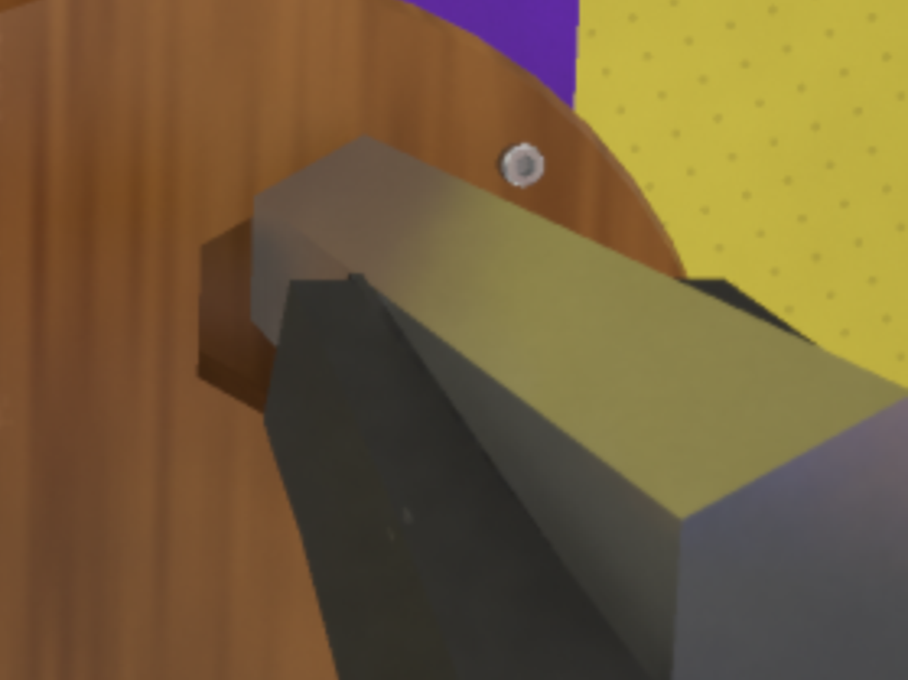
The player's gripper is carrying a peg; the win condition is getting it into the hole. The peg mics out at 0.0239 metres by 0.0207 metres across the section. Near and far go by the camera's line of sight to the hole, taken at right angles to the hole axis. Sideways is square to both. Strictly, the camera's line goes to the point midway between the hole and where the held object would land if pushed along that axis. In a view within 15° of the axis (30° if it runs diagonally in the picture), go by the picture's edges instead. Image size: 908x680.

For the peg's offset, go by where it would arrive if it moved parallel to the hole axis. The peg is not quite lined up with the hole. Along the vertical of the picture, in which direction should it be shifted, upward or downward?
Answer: Downward
